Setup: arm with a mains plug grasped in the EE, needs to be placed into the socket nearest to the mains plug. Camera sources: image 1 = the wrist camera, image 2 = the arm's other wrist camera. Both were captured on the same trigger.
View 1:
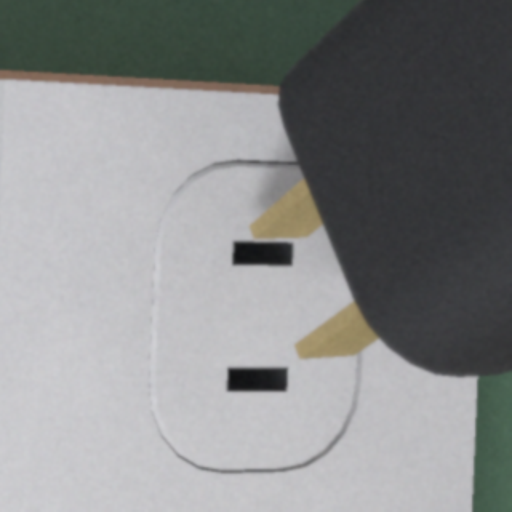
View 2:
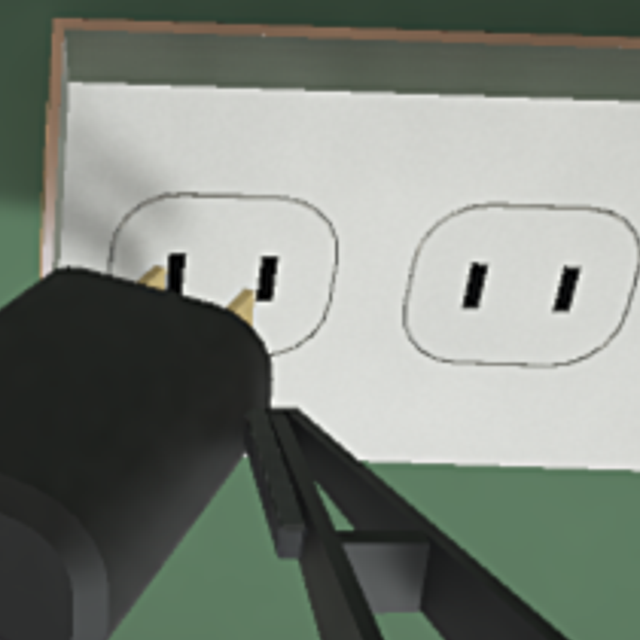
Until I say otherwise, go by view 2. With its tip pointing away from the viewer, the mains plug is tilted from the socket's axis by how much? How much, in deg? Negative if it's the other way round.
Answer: 12

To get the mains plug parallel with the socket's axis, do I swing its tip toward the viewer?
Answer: yes

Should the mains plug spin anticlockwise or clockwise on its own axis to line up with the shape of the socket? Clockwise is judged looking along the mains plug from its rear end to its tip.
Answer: clockwise

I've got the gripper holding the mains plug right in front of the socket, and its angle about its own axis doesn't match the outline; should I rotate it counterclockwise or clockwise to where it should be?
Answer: Rotate it 3° clockwise.

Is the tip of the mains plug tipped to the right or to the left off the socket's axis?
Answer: right

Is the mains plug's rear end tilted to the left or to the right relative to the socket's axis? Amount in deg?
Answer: 30° left

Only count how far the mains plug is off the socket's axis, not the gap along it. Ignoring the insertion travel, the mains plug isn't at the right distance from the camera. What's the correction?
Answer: Move it farther from the camera.
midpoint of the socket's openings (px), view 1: (260, 316)
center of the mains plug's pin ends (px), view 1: (298, 291)
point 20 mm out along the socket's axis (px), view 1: (400, 347)
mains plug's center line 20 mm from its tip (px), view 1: (425, 193)
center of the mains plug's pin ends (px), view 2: (204, 297)
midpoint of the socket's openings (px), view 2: (221, 277)
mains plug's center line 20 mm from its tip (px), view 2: (134, 365)
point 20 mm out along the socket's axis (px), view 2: (248, 355)
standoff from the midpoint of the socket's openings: 5.7 mm
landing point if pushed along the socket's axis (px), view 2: (197, 277)
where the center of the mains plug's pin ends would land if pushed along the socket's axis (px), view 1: (261, 284)
